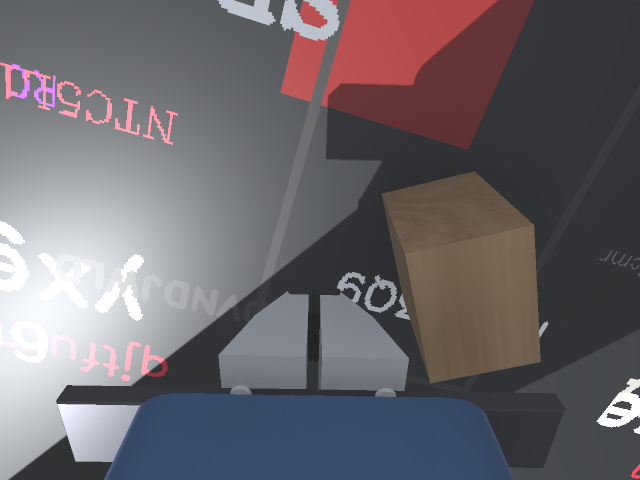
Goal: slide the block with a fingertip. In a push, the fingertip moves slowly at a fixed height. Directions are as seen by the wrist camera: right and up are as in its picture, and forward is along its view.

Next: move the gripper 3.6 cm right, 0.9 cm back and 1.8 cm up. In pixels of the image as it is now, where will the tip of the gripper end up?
(420, 260)

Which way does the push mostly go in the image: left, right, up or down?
right

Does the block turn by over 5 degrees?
Yes
